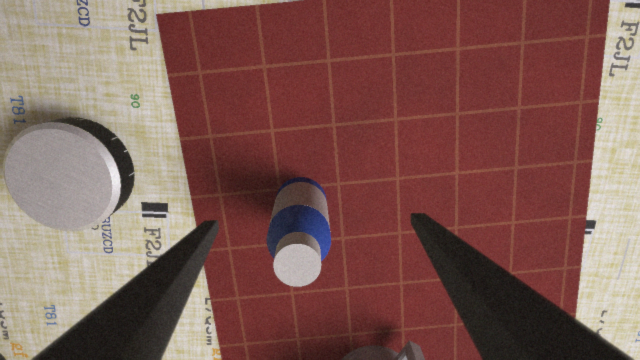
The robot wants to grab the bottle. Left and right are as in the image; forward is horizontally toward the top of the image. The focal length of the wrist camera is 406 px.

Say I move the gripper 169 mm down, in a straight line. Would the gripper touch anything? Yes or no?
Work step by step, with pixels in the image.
Path of the gripper's tip: (314, 220) to (312, 135)
Height above the table: 193 mm to 24 mm
Nothing is in the way.
Answer: No
